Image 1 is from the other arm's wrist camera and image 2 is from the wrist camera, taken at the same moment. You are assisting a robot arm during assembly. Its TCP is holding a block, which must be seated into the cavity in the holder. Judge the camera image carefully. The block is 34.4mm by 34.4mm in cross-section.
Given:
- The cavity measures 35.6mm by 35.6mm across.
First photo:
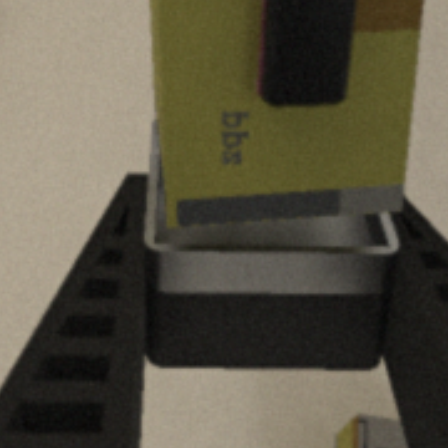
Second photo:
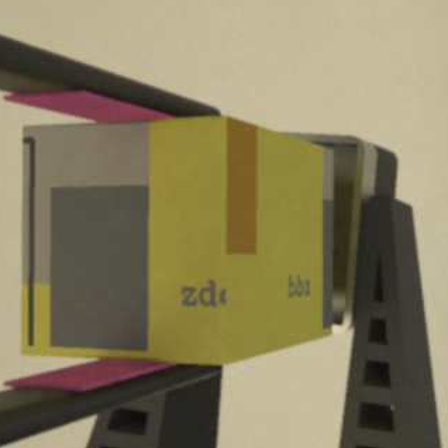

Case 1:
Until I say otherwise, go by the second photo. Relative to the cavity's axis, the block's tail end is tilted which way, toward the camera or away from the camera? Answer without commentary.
away
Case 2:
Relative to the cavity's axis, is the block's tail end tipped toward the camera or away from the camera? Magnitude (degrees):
2° away
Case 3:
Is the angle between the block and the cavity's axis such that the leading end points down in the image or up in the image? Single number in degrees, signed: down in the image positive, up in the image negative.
1
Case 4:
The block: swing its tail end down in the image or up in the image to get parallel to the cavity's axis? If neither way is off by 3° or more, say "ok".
ok
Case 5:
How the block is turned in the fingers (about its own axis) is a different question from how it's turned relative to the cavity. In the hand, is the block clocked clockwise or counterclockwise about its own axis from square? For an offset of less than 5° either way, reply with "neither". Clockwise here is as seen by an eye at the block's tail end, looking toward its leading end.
neither
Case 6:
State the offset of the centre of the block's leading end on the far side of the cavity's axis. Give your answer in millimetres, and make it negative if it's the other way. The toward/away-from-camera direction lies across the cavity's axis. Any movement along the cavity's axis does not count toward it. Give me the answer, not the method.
0.3
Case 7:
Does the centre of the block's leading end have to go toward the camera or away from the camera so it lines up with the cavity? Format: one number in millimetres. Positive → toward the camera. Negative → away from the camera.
0.3
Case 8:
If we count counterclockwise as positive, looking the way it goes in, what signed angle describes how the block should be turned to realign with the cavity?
-5°
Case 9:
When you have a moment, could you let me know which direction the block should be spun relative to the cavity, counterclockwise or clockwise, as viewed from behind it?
Clockwise
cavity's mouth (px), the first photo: (262, 176)
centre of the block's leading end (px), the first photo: (264, 155)
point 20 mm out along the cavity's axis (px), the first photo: (268, 72)
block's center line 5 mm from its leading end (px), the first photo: (265, 129)
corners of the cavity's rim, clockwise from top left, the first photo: (160, 119), (347, 121), (390, 247), (154, 244)
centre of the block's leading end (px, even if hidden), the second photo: (250, 242)
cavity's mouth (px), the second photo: (266, 227)
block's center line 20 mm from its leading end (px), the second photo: (192, 241)
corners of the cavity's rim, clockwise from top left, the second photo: (193, 134), (357, 143), (343, 326), (180, 307)
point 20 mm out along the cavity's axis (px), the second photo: (216, 226)
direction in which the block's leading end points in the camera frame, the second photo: [0.27, 0.01, 0.96]
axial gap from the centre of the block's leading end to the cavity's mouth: 6.1 mm
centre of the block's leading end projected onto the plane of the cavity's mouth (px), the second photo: (264, 242)
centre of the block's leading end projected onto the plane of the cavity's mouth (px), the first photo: (262, 186)
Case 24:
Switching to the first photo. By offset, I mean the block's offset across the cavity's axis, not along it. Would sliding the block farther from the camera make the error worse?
No
